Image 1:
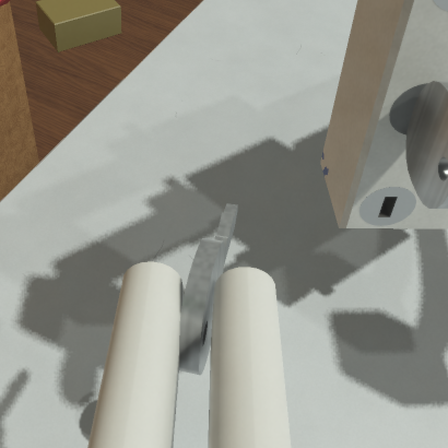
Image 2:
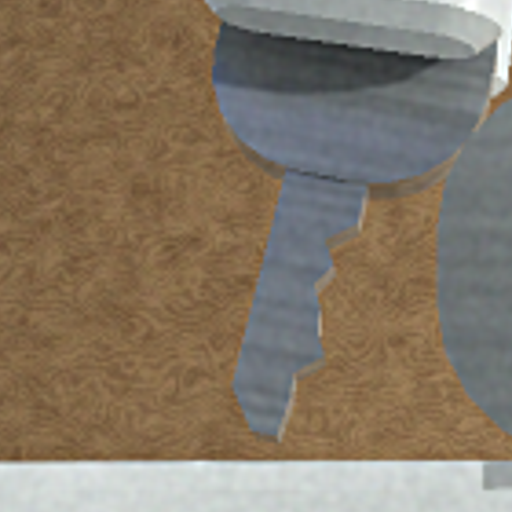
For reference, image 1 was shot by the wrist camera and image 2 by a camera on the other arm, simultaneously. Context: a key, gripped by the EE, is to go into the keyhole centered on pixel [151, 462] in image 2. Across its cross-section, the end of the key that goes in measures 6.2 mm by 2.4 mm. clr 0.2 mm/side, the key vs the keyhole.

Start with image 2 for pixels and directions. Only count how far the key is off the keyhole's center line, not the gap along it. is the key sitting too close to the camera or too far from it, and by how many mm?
too far from the camera, 33.7 mm

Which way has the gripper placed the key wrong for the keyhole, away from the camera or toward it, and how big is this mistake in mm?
Away from the camera, 33.7 mm.

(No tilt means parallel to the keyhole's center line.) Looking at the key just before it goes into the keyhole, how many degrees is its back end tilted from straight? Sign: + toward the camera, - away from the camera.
-13°

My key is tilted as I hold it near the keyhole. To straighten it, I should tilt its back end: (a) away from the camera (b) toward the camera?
b

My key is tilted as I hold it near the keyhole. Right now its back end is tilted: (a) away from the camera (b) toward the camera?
a

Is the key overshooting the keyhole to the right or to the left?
right

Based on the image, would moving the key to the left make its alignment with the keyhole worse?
No

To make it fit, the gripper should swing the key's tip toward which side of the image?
Right

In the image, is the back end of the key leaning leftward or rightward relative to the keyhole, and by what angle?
Rightward, 13°
